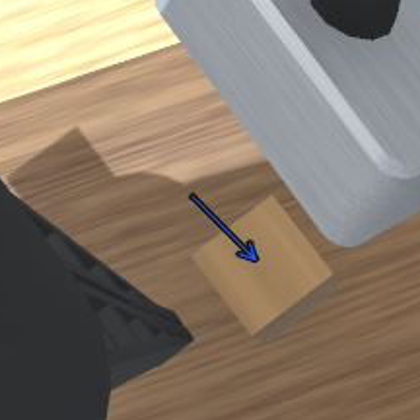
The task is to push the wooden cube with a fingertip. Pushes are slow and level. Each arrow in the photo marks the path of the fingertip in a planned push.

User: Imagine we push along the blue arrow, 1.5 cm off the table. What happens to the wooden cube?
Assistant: It slides along with almost no turn.
